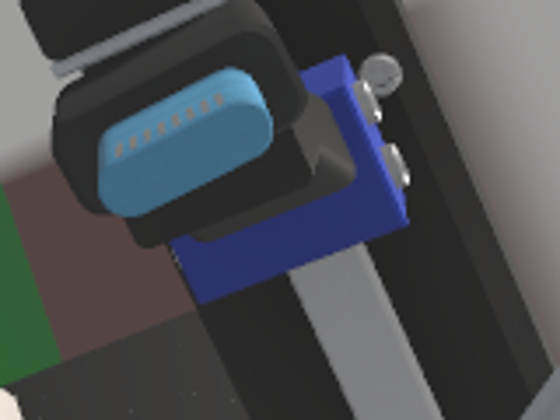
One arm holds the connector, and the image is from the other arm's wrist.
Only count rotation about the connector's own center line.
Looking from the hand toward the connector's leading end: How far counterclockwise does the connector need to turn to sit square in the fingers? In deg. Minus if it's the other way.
3
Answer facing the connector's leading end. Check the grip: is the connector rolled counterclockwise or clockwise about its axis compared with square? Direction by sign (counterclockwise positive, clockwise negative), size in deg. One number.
3
